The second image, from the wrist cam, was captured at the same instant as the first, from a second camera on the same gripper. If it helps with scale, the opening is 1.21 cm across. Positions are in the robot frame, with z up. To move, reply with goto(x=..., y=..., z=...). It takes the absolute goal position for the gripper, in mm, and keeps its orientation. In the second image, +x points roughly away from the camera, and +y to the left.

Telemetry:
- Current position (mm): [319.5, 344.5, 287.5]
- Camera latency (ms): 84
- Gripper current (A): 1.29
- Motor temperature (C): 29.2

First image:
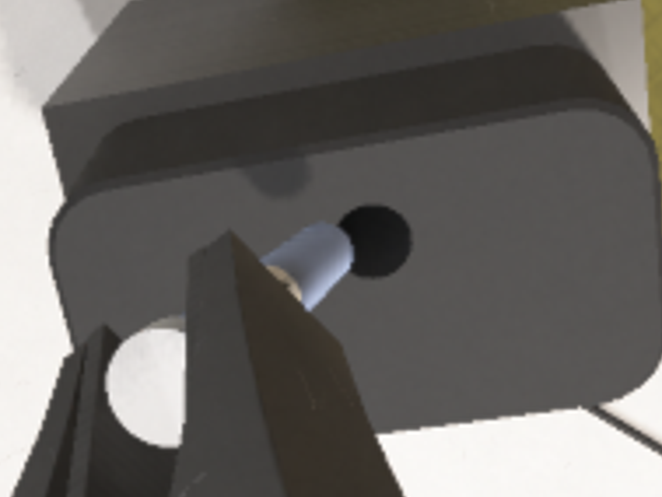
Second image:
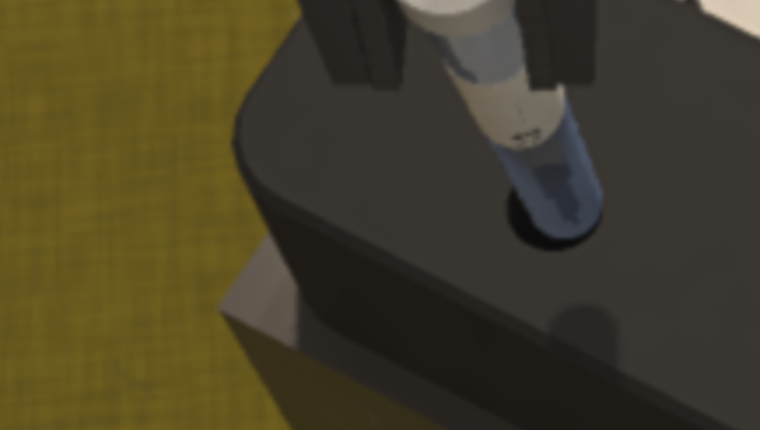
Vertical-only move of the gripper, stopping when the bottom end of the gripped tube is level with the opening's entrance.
goto(x=319.5, y=344.5, z=272.4)
